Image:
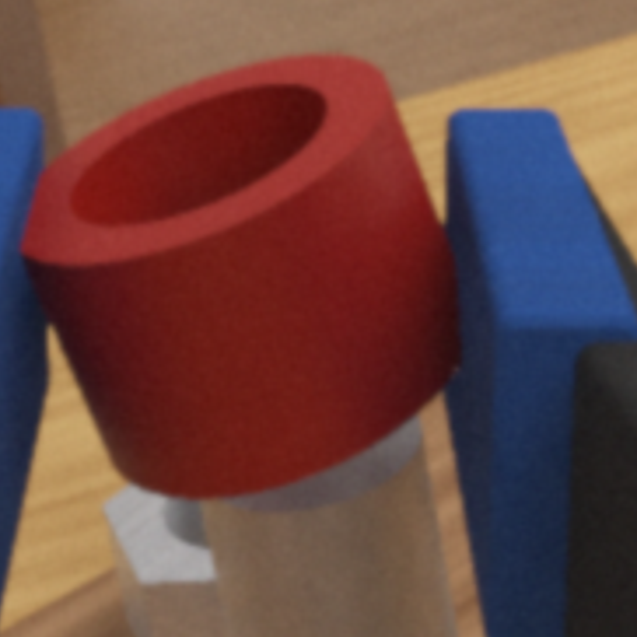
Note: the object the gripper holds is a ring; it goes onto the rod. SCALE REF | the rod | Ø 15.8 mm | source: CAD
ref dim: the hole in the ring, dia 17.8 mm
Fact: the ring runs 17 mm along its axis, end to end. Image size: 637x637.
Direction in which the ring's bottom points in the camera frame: [0.35, 0.91, 0.23]
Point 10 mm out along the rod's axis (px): [281, 311]
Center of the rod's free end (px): [306, 444]
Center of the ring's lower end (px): [290, 375]
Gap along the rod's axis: 6 mm
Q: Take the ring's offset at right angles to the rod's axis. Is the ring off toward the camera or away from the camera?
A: toward the camera
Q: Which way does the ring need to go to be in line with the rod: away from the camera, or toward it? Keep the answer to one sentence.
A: It needs to go away from the camera.
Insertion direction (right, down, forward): [0.17, 0.96, 0.24]
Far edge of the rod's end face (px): [295, 387]
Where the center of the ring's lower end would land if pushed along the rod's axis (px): [306, 459]
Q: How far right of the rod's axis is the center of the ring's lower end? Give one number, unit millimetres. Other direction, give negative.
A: 0
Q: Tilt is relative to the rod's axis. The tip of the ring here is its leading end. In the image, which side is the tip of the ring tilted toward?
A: Right
